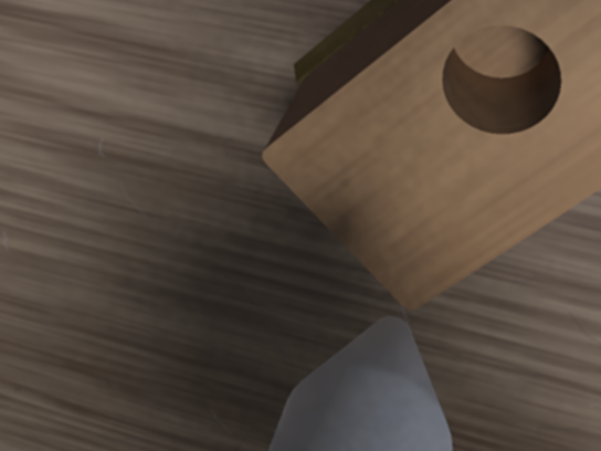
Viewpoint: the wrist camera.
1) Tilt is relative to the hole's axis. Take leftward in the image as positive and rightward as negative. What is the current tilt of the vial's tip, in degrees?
-3°

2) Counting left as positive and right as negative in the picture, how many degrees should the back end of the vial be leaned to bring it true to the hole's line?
-3°

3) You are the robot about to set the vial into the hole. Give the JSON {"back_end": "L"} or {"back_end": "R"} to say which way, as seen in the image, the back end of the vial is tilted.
{"back_end": "L"}

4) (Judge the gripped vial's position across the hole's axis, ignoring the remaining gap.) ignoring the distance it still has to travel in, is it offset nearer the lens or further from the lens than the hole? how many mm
further from the lens, 21.7 mm

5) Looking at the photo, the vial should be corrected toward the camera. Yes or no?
Yes

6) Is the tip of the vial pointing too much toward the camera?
Yes

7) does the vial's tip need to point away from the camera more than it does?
yes

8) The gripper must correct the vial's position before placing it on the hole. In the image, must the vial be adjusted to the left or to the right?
To the right

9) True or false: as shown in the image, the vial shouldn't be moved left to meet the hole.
True
